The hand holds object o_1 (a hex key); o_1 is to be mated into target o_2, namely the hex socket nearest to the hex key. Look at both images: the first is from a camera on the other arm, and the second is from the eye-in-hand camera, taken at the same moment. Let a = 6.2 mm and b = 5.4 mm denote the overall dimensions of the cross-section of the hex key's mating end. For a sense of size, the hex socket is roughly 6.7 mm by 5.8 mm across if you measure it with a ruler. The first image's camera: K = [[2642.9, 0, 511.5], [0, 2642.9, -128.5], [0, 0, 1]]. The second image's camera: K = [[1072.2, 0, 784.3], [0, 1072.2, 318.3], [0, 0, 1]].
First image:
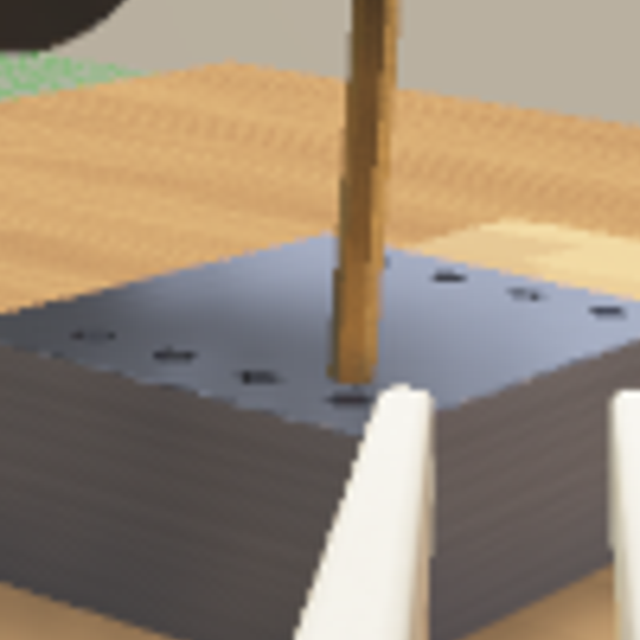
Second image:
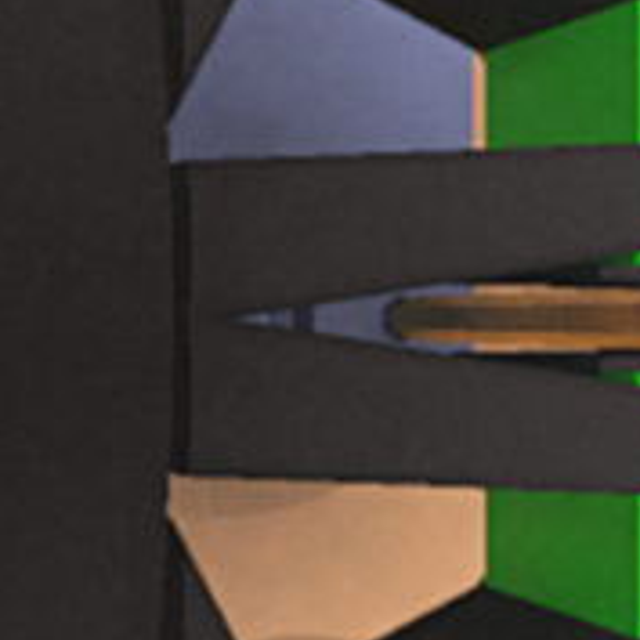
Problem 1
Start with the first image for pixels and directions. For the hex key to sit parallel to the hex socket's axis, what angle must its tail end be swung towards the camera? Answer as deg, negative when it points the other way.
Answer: 0
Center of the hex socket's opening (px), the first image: (349, 400)
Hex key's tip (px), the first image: (350, 380)
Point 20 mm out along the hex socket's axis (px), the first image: (359, 247)
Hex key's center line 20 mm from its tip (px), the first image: (361, 228)
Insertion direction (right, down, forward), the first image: [-0.07, 0.99, 0.08]
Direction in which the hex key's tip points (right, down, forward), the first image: [-0.07, 0.99, 0.08]
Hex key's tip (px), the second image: (411, 318)
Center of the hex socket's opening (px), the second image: (402, 318)
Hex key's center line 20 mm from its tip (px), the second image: (486, 318)
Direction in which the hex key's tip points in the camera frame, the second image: [-0.70, 0.00, 0.71]
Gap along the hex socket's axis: 2.6 mm
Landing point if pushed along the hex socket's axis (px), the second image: (402, 318)
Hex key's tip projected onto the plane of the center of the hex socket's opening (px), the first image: (349, 400)
